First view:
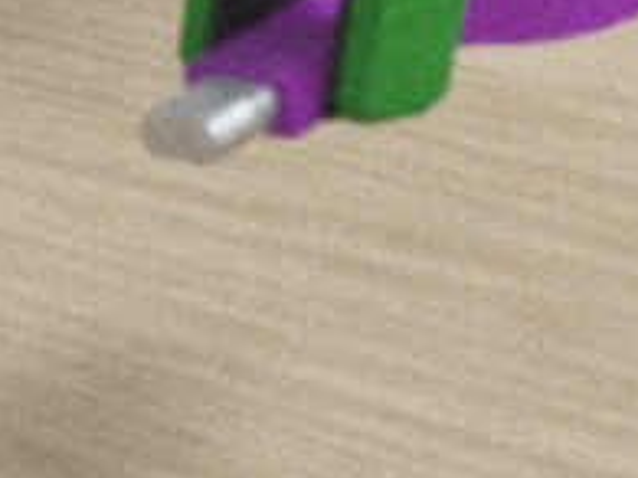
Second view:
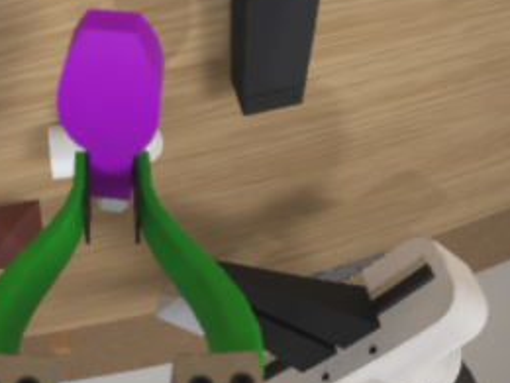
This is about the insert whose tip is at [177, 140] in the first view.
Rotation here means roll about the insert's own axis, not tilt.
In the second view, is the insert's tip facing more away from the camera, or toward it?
Away

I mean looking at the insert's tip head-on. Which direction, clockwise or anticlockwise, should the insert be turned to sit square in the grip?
Clockwise

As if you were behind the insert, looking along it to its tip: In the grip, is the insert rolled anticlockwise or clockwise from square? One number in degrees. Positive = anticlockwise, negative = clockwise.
-8

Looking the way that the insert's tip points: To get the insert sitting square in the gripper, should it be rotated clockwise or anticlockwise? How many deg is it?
Anticlockwise, 8°

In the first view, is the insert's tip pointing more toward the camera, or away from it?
Toward
